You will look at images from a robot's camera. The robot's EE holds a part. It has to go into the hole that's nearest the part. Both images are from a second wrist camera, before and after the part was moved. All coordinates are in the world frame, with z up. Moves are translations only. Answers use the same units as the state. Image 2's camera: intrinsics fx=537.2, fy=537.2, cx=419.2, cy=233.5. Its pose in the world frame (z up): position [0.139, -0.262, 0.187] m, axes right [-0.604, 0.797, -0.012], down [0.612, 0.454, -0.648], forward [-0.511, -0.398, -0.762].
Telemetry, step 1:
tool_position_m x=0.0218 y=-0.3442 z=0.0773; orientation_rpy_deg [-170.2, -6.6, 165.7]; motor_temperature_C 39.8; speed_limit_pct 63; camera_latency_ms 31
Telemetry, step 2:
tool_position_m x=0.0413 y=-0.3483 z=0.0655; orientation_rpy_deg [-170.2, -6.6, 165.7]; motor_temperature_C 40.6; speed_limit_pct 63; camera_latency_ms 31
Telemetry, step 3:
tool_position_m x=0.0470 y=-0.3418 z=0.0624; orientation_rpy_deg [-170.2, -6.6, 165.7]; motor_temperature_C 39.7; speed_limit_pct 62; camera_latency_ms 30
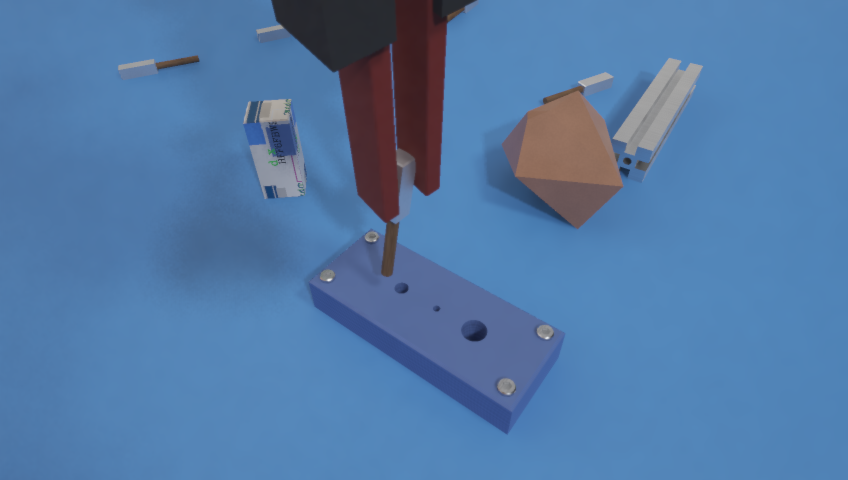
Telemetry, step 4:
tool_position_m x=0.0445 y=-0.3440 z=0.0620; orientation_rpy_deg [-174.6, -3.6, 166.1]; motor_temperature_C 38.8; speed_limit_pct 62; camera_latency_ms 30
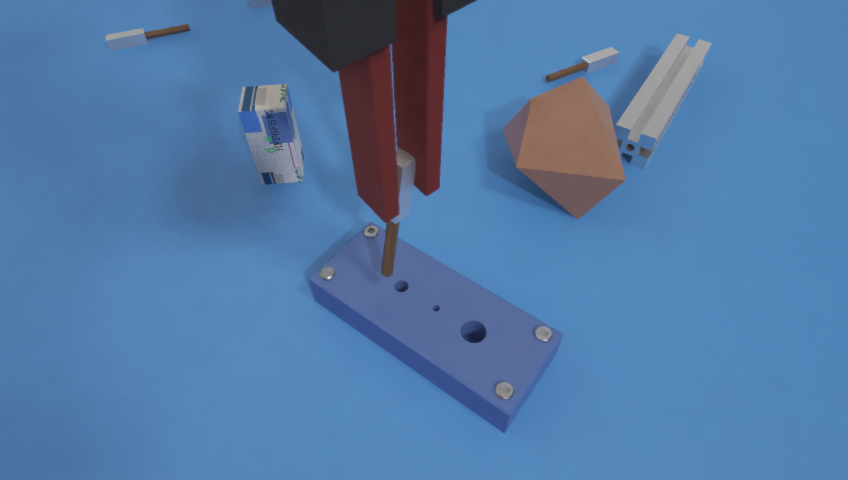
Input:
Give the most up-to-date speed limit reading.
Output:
62%
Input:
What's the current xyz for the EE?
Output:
x=0.0445 y=-0.3440 z=0.0620
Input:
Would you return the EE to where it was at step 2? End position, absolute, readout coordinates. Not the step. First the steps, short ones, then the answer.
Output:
Now at x=0.0445 y=-0.3440 z=0.0620
Move by x=-0.0032 y=-0.0043 z=0.0035
x: 0.0445 - 0.0032 = 0.0413
y: -0.3440 - 0.0043 = -0.3483
z: 0.0620 + 0.0035 = 0.0655
Final answer: x=0.0413 y=-0.3483 z=0.0655
